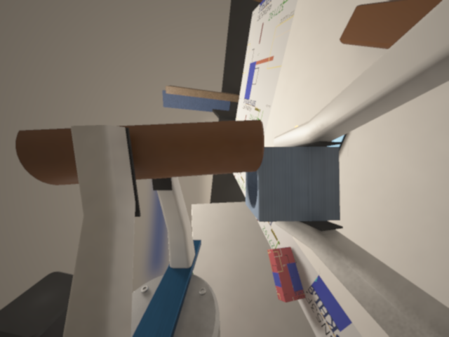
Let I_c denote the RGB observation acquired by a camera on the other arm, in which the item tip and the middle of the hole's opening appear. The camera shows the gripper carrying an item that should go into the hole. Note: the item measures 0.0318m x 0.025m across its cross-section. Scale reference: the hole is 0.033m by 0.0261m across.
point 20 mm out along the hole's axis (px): (218, 181)
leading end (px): (254, 140)

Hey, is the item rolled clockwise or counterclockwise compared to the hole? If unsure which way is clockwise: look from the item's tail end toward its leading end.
clockwise

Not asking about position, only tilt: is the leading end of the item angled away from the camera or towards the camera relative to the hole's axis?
away
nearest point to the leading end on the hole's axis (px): (248, 181)
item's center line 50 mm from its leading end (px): (155, 146)

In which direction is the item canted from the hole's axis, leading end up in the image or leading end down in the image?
up

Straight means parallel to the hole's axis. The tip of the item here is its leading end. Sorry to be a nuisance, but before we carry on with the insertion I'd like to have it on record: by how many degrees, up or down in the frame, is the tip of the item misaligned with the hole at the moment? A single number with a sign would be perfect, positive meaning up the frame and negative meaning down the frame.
+3°
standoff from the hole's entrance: 1.2 mm
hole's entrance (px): (250, 181)
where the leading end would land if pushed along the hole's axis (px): (257, 140)
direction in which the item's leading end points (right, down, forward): [1.00, -0.07, 0.07]

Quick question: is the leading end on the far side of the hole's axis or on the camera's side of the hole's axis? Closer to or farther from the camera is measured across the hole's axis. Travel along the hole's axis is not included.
camera's side
